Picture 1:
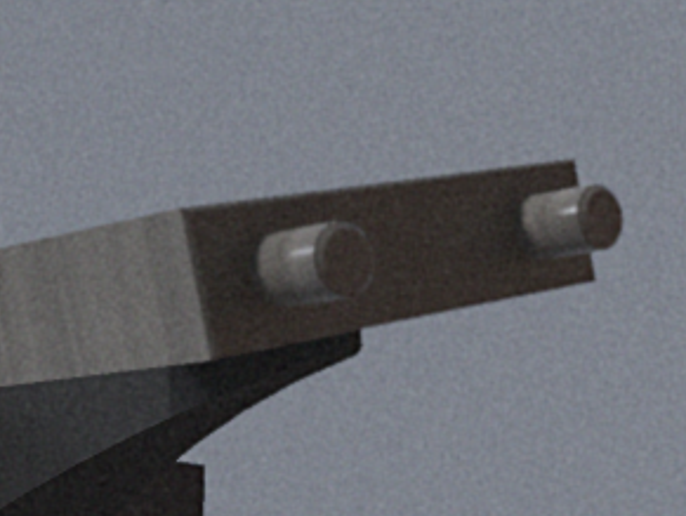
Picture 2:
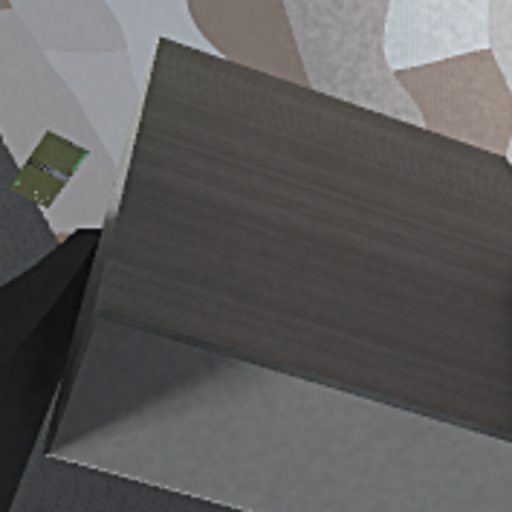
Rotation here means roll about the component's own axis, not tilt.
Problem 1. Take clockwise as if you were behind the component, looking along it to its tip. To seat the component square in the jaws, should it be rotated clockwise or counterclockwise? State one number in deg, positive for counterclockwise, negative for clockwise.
+20

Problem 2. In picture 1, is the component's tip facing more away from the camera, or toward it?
Toward
